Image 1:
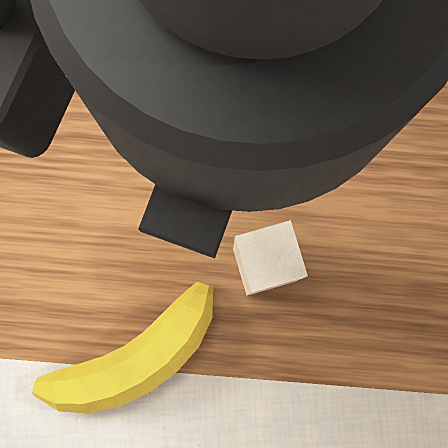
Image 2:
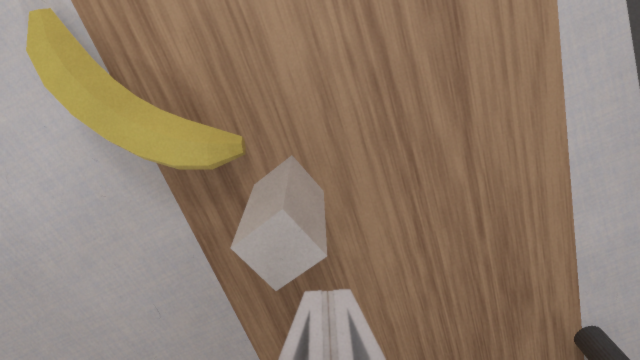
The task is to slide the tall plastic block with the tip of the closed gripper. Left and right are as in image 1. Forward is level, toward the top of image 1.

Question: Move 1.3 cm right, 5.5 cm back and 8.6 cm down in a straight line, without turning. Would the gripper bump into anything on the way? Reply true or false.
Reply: true
